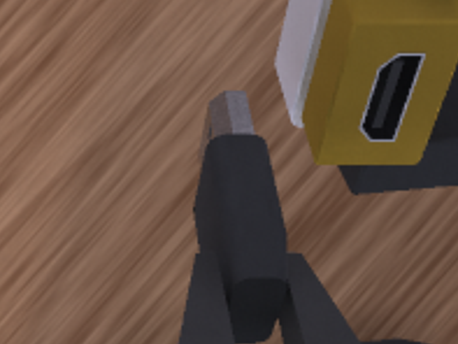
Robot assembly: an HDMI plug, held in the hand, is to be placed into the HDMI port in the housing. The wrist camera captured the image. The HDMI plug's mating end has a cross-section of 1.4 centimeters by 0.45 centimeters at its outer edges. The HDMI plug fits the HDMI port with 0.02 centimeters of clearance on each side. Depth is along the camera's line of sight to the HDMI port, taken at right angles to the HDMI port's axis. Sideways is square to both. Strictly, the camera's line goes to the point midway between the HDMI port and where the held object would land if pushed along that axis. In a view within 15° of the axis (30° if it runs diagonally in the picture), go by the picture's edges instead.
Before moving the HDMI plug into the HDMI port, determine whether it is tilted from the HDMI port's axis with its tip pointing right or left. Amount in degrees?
Right, 1°

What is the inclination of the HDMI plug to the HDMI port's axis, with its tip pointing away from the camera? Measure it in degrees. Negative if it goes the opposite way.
-3

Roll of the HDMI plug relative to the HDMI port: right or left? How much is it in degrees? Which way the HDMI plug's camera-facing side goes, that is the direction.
0°

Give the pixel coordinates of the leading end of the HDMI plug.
(219, 128)

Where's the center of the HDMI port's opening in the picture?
(388, 98)

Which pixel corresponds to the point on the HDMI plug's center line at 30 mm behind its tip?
(251, 303)

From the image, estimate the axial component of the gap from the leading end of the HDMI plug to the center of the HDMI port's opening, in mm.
1.7 mm

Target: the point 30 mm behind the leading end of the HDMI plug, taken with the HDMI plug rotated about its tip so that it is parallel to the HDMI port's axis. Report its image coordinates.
(255, 294)

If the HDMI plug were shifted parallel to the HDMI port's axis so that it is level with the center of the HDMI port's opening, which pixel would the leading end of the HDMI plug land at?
(217, 120)

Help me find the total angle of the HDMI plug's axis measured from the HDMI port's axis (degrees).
3°
